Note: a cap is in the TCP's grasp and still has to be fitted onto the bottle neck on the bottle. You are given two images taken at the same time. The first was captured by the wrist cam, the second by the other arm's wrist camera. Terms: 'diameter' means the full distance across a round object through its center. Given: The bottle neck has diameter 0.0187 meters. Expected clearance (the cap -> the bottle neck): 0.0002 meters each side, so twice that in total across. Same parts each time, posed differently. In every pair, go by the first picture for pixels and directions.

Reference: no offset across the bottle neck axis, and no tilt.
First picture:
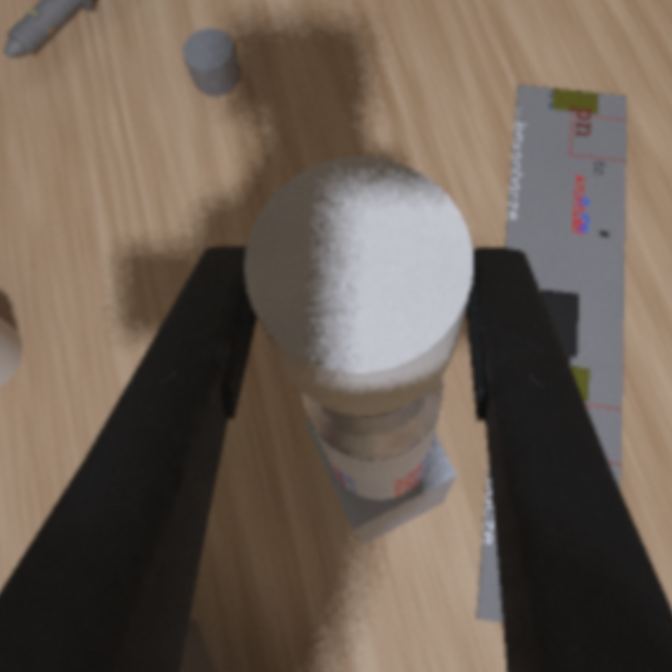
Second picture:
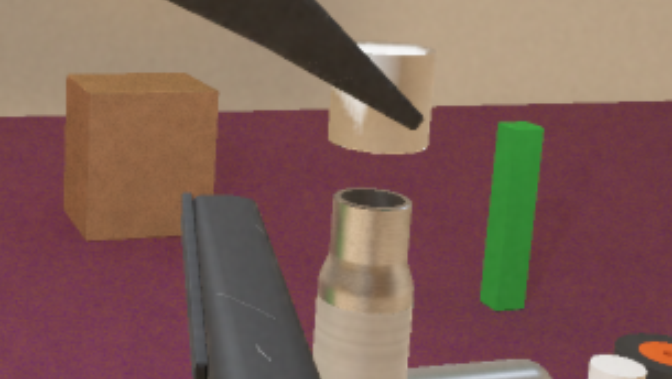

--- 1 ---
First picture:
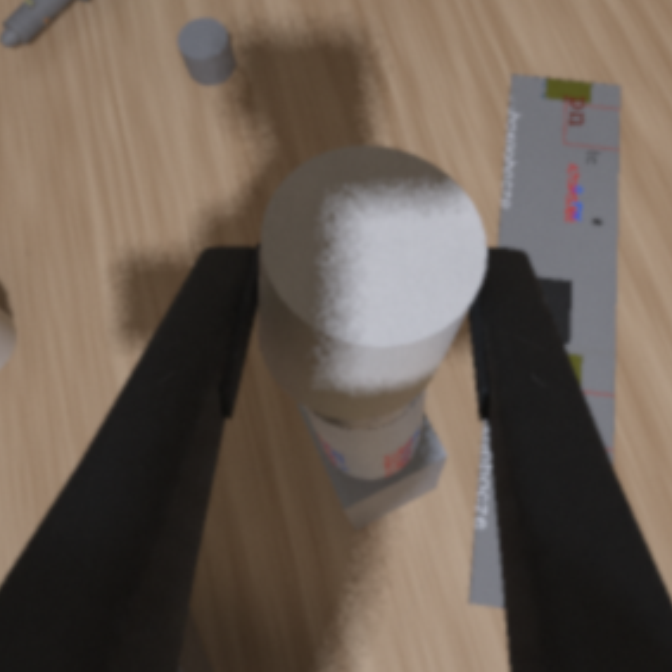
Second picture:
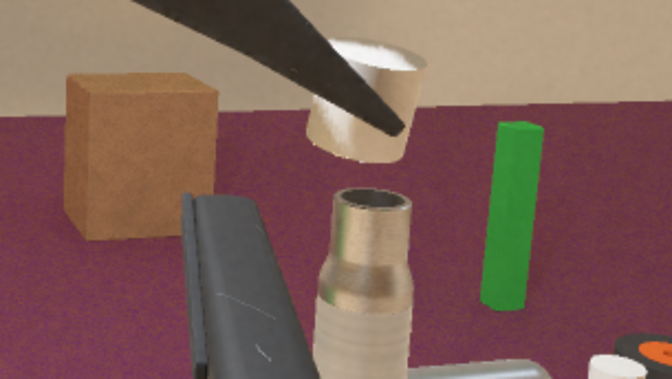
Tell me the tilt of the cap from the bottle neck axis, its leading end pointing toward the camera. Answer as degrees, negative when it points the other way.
6
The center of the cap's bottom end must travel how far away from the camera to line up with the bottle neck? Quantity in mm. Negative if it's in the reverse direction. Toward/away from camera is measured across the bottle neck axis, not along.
5.6
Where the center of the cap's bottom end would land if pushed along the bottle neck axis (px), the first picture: (356, 354)
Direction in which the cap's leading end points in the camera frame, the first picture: [-0.14, 0.55, 0.83]

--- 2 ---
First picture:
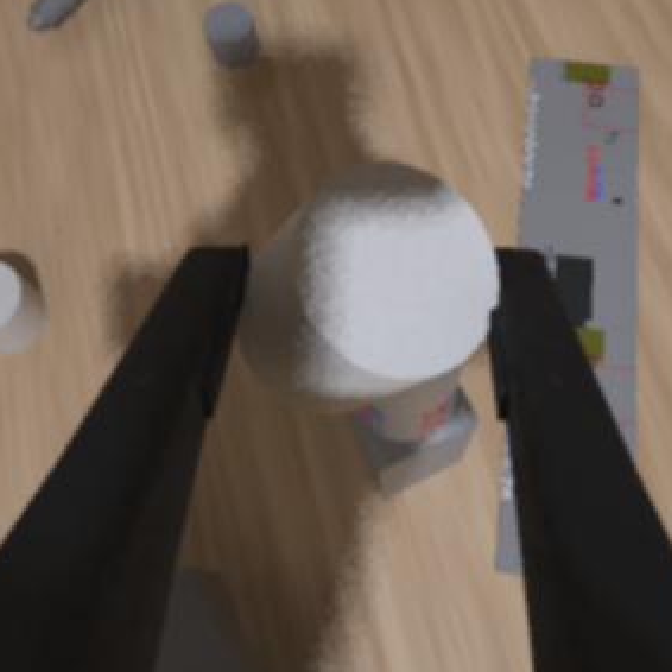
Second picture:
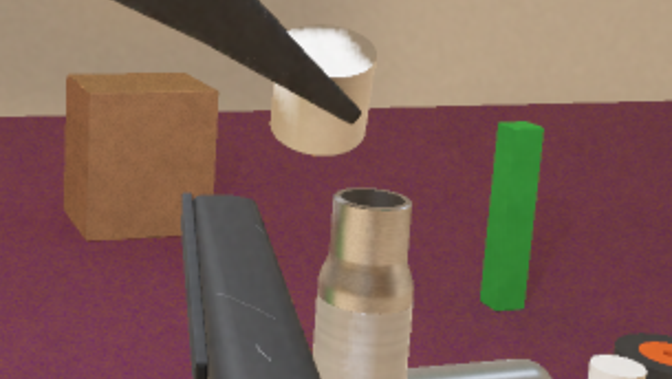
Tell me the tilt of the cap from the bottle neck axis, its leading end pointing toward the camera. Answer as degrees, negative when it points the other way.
-4
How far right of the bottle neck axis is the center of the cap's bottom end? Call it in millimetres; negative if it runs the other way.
-12.0
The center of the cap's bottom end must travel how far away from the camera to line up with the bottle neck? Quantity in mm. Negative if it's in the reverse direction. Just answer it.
11.8
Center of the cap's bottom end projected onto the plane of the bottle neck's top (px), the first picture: (332, 348)
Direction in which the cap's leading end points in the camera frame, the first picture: [-0.40, 0.38, 0.83]

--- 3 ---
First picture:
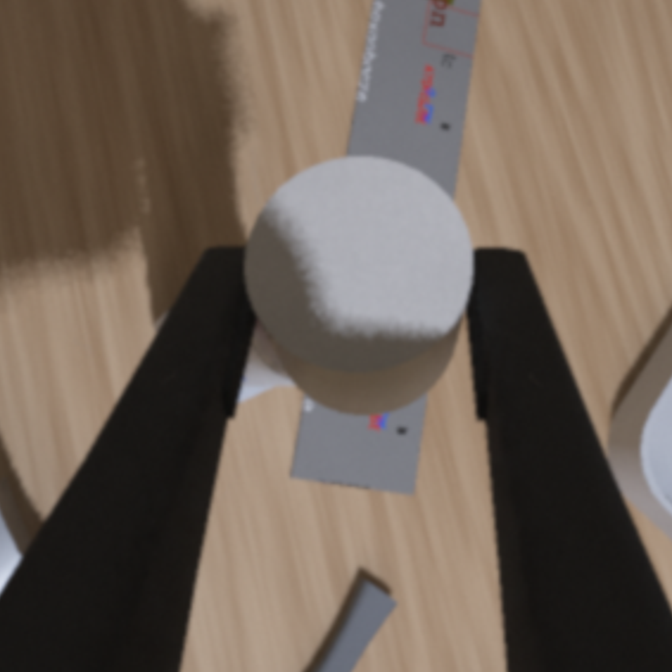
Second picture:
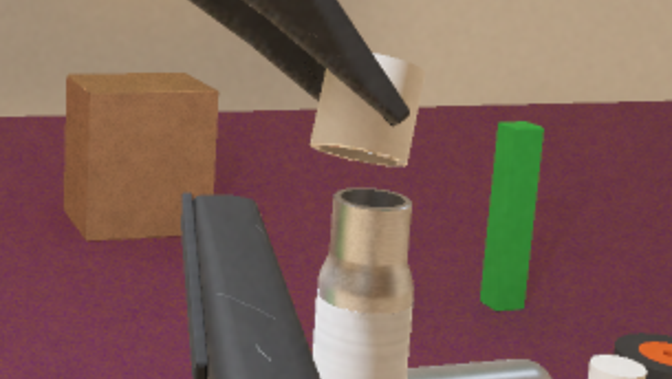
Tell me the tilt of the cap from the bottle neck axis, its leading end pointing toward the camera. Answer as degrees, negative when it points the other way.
-14
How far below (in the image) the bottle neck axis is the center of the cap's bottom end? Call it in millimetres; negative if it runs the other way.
3.2
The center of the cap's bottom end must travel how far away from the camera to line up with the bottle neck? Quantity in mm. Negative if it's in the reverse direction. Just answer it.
3.2
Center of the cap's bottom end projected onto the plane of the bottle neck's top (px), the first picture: (344, 326)
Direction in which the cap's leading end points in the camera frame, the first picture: [0.01, 0.44, 0.90]
